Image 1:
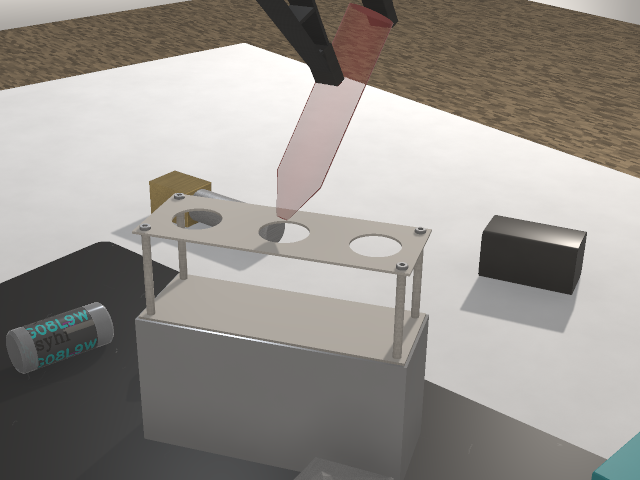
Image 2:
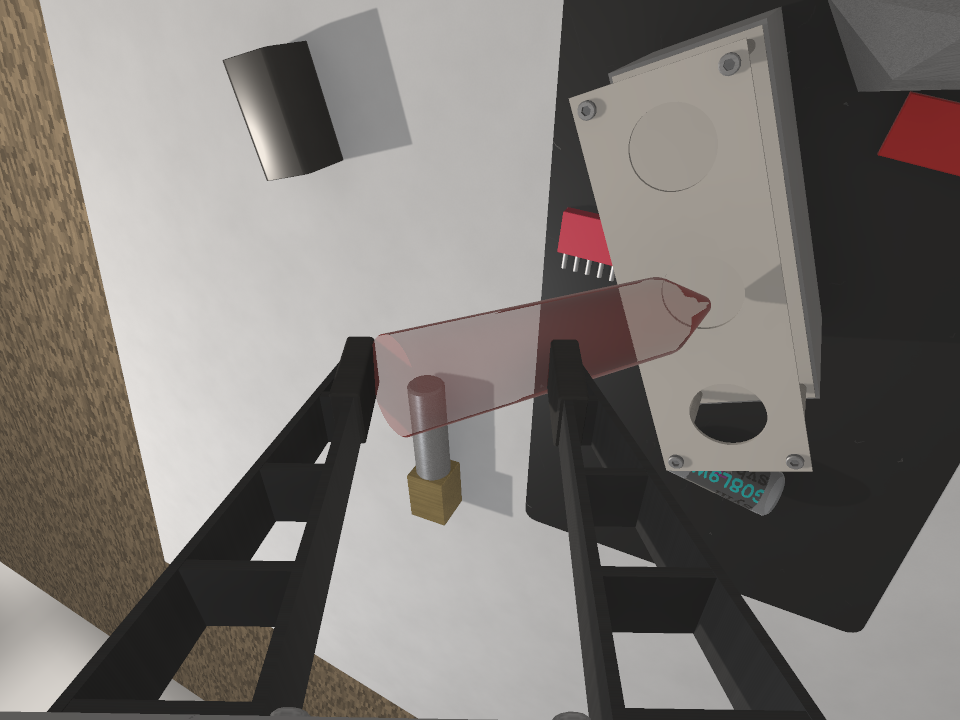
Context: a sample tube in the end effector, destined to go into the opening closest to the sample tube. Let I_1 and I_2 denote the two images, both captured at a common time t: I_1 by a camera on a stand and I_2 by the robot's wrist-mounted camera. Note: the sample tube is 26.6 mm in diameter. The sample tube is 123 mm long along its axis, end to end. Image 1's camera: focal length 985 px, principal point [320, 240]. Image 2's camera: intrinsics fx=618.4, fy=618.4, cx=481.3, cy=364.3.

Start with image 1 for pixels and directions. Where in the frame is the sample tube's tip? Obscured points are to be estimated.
[281, 218]

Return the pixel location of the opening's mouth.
[284, 231]

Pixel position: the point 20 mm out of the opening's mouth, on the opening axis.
[284, 199]

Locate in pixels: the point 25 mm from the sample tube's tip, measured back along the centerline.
[299, 177]

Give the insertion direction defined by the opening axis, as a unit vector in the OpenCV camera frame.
[-0.01, 0.90, 0.44]

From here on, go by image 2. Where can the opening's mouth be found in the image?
[702, 293]

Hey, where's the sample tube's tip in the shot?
[703, 304]

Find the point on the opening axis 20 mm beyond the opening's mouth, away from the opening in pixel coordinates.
[692, 316]

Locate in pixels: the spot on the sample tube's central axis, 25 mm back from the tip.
[656, 317]

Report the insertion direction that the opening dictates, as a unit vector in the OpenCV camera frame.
[0.43, -0.49, 0.76]

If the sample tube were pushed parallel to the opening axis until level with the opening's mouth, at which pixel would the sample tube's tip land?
[706, 294]

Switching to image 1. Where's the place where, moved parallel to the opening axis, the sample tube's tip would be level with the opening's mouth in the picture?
[281, 232]

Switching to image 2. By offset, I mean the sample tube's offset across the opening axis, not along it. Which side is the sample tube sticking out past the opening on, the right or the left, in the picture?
right

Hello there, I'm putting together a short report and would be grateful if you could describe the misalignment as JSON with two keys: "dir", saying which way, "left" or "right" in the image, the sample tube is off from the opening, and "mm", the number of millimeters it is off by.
{"dir": "right", "mm": 2}

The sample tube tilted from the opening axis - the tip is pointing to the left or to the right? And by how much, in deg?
30 degrees right

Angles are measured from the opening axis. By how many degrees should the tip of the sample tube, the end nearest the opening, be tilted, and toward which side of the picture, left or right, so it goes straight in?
30° to the left

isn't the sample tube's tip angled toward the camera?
no

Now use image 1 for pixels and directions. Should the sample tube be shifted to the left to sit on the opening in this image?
No
